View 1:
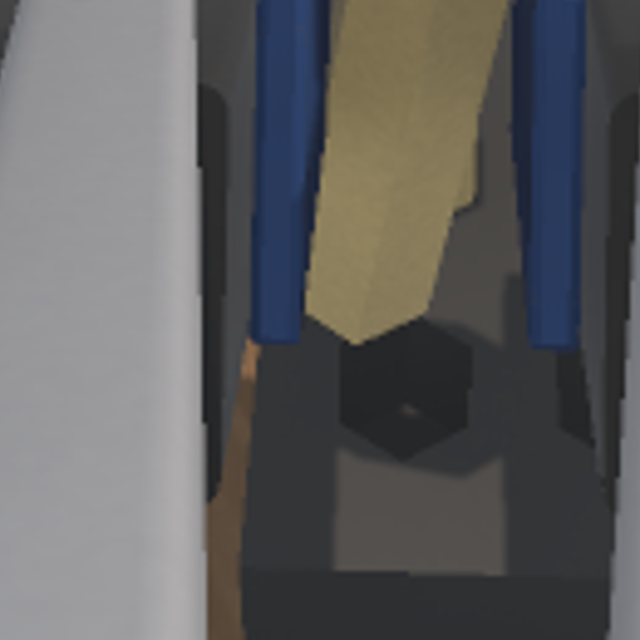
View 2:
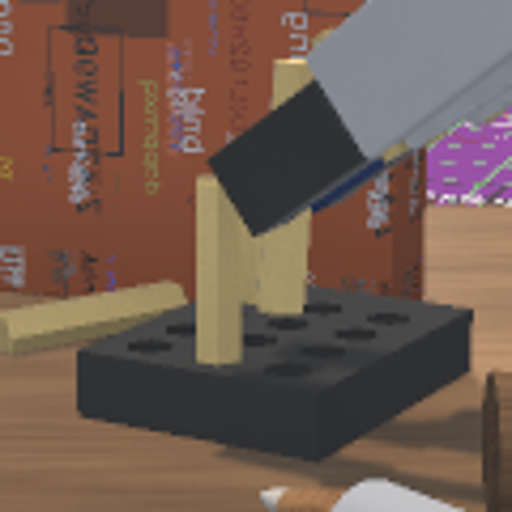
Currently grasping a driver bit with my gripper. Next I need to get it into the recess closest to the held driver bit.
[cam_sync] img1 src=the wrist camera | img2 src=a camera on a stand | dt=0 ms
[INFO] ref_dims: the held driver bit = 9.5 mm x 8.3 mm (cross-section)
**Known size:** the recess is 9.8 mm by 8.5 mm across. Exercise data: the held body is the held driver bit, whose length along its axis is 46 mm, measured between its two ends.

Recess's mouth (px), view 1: (404,383)
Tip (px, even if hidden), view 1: (357,273)
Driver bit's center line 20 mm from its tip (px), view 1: (402,73)
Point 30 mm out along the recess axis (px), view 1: (410,93)
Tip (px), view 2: (279,312)
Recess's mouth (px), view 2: (288,369)
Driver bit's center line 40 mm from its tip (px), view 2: (296,93)
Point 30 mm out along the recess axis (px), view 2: (289,211)
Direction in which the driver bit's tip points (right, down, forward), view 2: [-0.07, 0.99, 0.13]
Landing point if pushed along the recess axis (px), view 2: (279,373)
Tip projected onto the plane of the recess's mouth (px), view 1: (357,378)
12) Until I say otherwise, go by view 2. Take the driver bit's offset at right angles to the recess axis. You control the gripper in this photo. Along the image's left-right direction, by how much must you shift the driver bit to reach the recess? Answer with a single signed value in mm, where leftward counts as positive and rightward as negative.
-1.6 mm
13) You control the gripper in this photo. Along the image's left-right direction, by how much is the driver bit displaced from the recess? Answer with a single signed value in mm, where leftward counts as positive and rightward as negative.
+1.6 mm
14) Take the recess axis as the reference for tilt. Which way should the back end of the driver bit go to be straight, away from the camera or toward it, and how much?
Toward the camera, 6.3 degrees.
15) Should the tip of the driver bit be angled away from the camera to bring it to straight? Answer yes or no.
yes
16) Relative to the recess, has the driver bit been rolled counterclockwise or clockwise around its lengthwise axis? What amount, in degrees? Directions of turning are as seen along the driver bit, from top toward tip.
Counterclockwise, 0.6°
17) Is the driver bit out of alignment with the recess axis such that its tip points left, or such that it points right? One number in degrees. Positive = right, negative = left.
-3.7
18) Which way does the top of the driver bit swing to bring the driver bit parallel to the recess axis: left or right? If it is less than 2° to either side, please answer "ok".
Left
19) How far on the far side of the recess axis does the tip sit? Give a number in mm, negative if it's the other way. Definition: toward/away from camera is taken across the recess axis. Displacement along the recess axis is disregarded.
-2.5
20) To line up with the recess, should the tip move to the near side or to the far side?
Far side
